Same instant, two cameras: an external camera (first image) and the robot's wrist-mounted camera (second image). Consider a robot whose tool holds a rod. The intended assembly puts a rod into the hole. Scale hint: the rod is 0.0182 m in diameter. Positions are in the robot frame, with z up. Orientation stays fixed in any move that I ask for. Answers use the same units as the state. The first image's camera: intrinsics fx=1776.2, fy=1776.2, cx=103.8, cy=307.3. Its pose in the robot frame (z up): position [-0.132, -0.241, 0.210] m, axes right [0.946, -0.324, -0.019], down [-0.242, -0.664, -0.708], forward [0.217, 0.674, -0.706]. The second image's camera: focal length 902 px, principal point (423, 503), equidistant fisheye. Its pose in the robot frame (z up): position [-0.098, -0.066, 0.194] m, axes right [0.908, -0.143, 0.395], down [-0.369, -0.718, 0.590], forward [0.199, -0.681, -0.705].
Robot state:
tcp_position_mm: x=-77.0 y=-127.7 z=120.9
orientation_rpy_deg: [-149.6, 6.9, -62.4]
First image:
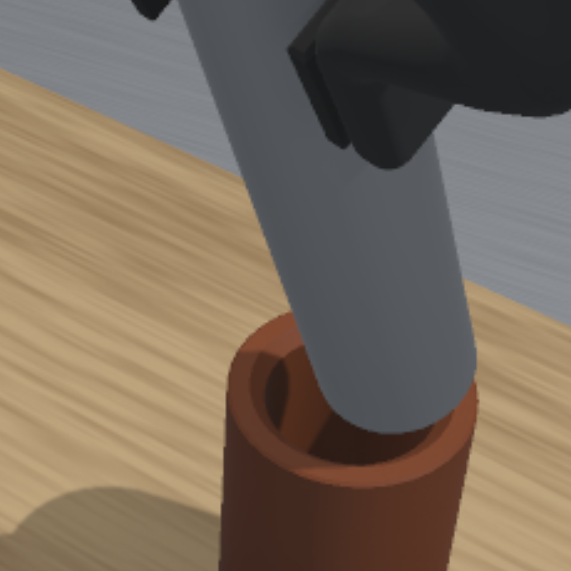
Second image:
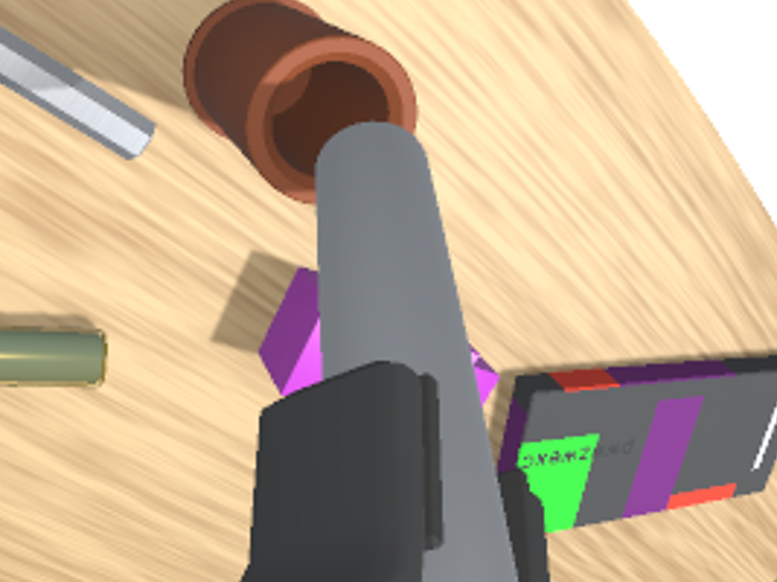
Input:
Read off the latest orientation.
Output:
[-149.6, 6.9, -62.4]
